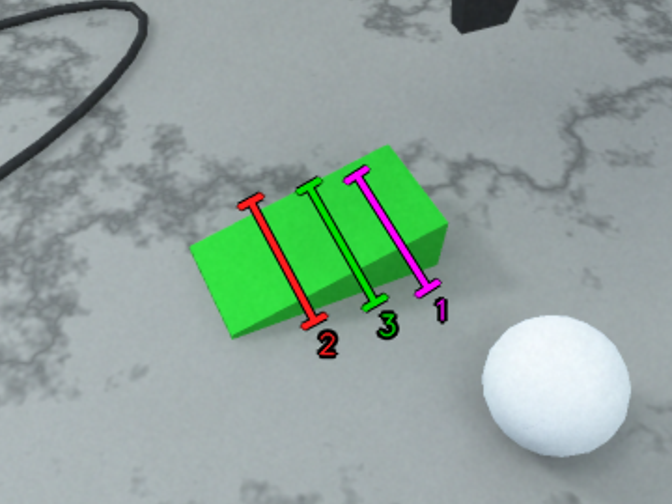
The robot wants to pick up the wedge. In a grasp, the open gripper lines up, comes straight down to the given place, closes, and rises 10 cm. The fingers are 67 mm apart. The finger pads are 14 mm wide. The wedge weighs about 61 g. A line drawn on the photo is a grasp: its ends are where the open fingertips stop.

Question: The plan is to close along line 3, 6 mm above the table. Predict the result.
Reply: It's held firmly, and lifts cleanly.
